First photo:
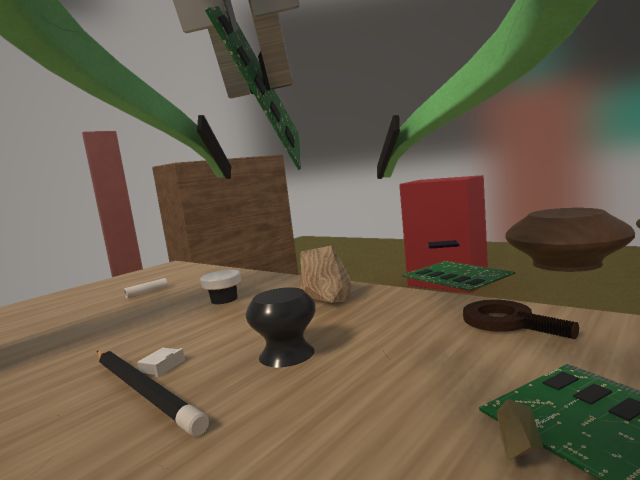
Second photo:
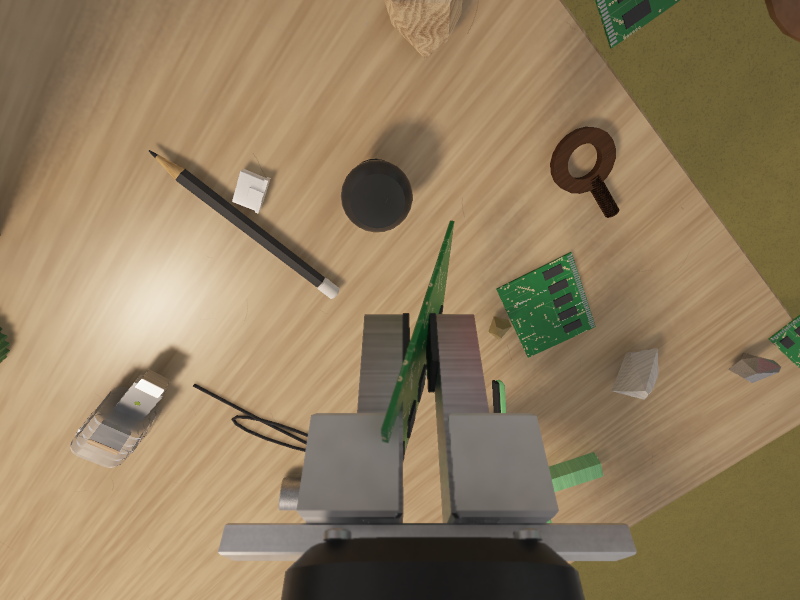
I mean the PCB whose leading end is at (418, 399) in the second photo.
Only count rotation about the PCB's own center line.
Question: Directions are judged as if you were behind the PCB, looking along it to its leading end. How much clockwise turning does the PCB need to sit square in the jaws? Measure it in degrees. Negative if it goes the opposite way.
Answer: -16
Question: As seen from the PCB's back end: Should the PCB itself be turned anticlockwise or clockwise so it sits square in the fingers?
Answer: anticlockwise
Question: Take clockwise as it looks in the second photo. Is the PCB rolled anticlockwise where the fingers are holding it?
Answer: no
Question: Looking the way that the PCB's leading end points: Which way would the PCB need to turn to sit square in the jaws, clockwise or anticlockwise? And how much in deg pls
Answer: 16° anticlockwise
